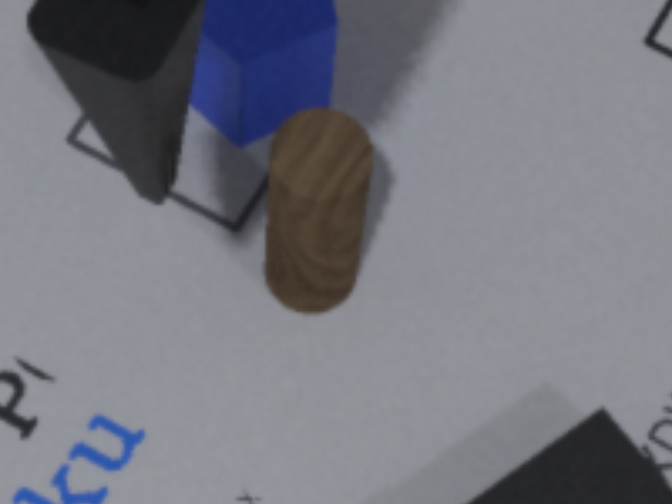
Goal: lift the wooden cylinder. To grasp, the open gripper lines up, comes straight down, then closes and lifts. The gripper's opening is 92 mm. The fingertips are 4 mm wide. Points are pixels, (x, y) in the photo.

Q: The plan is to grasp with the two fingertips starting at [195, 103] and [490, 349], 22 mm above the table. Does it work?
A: Yes.
